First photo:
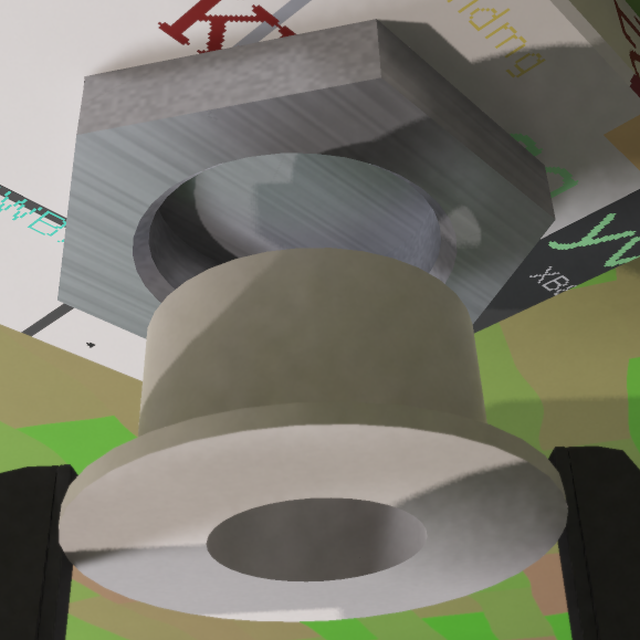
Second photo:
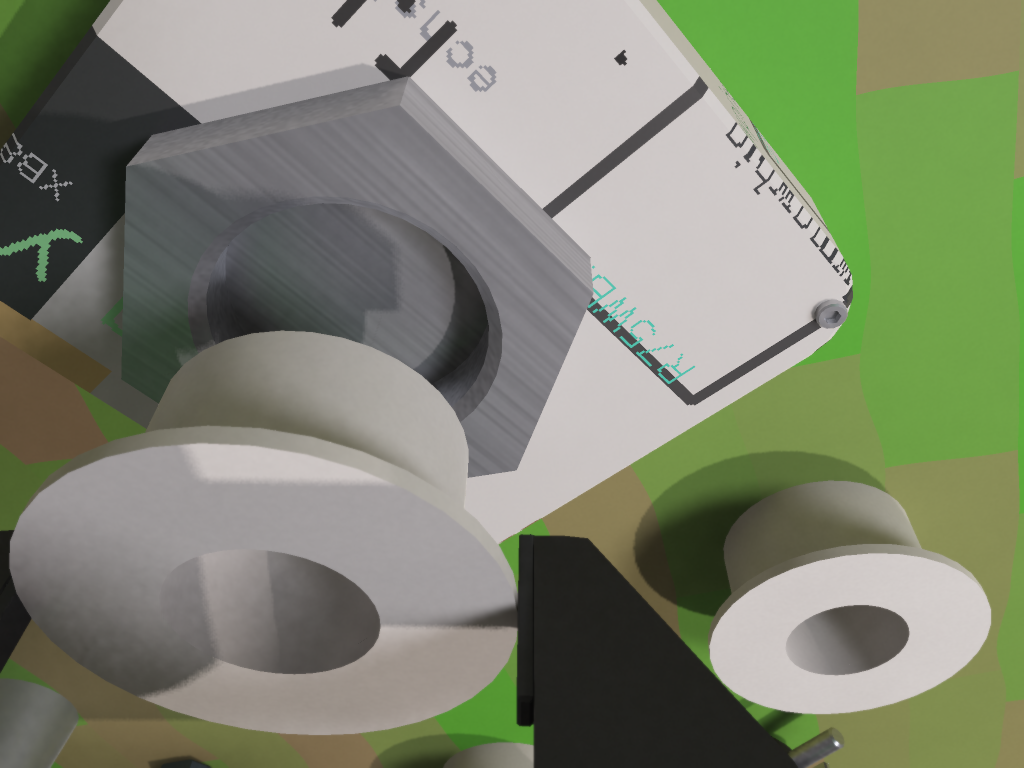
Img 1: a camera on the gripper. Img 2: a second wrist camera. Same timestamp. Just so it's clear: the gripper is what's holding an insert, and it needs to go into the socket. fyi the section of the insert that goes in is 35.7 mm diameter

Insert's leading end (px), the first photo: [311, 349]
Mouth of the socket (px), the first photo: [296, 261]
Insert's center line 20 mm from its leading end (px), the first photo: [316, 520]
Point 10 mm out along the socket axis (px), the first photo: [297, 330]
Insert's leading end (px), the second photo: [315, 451]
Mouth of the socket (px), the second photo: [346, 338]
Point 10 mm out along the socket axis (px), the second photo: [332, 388]
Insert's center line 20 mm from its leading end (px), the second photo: [276, 596]
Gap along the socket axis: 15.5 mm
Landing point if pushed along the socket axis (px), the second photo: [338, 369]
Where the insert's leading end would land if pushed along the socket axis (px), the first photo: [309, 236]

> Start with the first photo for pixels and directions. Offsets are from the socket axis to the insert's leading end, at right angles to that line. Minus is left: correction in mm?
-1.5 mm

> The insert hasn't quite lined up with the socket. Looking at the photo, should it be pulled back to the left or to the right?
It should be pulled back to the left.

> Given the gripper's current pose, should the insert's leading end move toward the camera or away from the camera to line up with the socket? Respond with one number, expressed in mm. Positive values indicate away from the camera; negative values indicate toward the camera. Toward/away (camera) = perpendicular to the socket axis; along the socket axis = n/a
5.0

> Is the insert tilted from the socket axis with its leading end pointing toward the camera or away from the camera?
Away

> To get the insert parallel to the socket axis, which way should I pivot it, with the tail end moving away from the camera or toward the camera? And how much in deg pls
Away, 2.5°
